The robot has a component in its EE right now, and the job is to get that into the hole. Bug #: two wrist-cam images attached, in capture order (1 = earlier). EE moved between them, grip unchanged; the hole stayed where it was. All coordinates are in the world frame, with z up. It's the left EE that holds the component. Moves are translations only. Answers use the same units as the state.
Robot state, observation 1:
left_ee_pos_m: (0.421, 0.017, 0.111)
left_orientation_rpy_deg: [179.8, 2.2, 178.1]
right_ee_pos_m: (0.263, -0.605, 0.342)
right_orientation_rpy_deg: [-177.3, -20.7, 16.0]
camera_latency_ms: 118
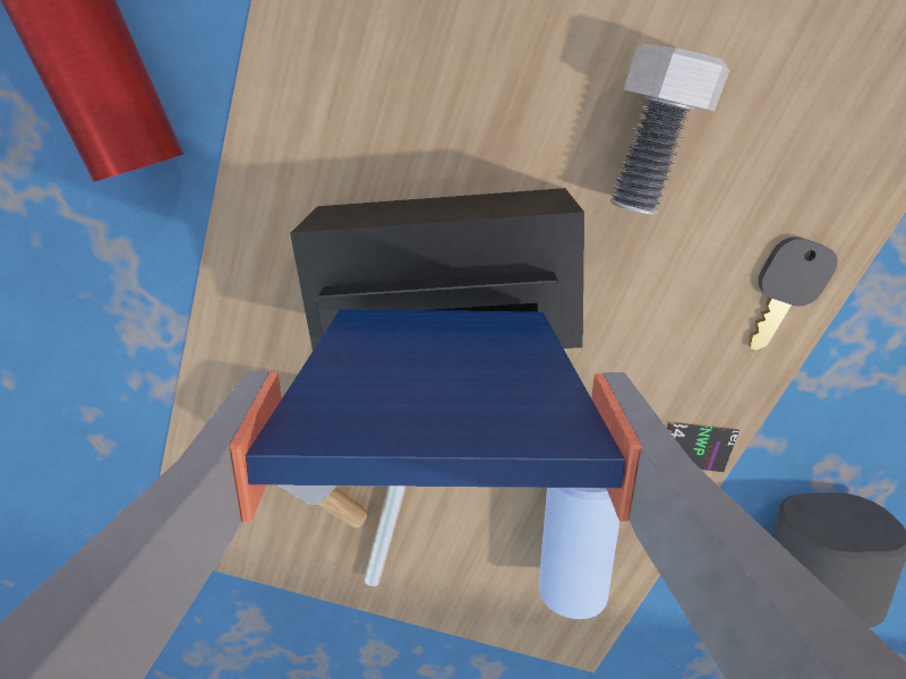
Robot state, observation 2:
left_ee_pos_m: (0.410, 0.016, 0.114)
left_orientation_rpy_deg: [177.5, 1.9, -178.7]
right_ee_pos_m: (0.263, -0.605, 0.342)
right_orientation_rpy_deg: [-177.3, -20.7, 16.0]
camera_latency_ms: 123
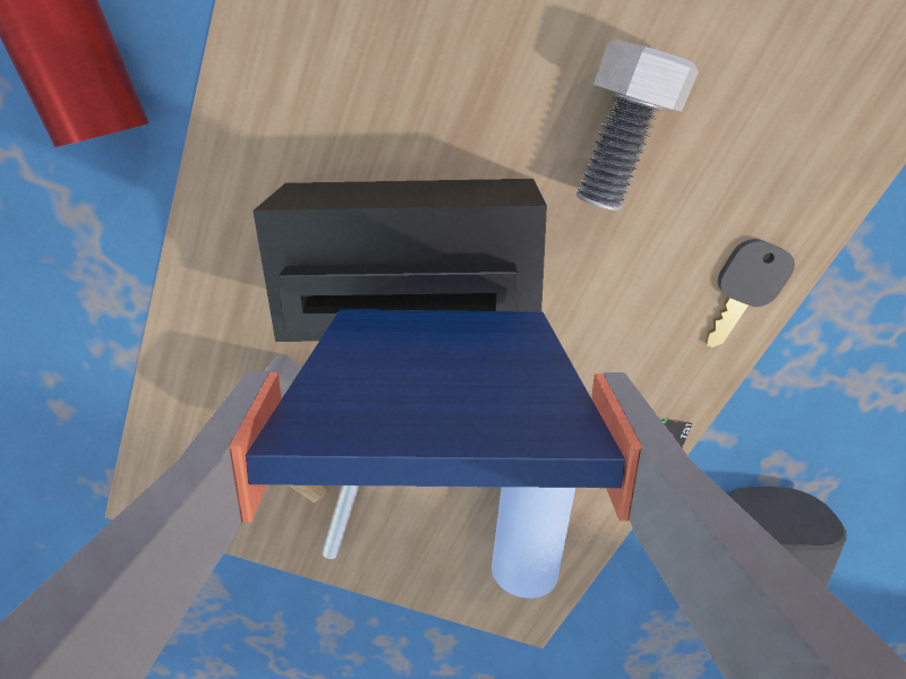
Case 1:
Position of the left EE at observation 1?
(0.421, 0.017, 0.111)

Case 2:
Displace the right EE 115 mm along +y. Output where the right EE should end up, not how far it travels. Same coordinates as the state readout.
(0.263, -0.490, 0.342)
